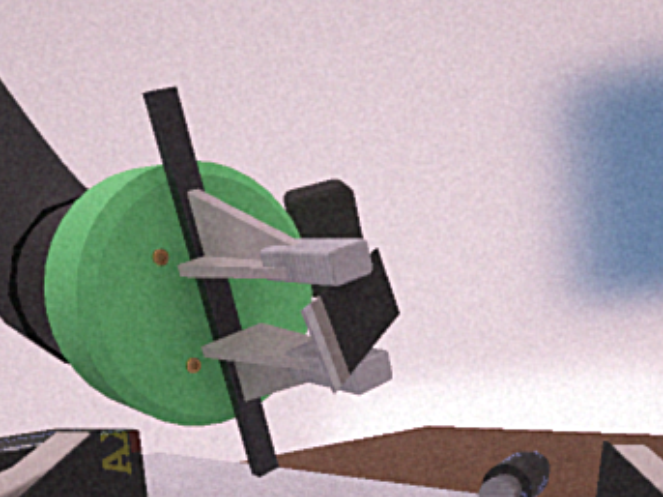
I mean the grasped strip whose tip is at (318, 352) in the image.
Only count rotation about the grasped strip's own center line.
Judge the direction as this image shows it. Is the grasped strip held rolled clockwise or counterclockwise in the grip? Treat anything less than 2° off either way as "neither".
Counterclockwise
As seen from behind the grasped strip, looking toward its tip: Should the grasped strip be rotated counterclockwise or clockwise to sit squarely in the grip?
Counterclockwise
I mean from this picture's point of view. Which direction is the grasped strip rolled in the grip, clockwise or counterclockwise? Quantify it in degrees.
9° counterclockwise
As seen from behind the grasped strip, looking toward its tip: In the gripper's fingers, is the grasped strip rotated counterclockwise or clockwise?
Clockwise
